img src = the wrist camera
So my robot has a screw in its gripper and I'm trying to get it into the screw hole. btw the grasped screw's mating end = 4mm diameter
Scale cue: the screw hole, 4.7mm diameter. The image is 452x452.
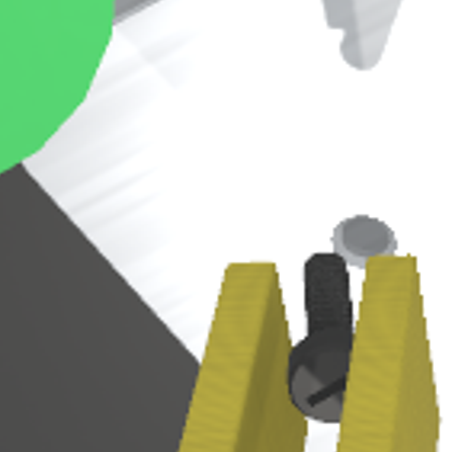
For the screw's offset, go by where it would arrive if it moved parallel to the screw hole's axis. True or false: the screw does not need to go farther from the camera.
False
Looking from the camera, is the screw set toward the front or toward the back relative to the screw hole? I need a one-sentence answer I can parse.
It is set toward the front.
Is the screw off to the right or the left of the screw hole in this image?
The left
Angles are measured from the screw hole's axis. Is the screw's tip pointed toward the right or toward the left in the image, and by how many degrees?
Toward the left, 8°
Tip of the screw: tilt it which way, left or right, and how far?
8° to the right
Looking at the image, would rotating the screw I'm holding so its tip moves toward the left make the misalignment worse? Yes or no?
Yes
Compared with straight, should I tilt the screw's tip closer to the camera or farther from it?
Closer to the camera.
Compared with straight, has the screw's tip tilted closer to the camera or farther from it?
Farther from the camera.
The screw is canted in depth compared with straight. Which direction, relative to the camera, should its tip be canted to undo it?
Toward the camera
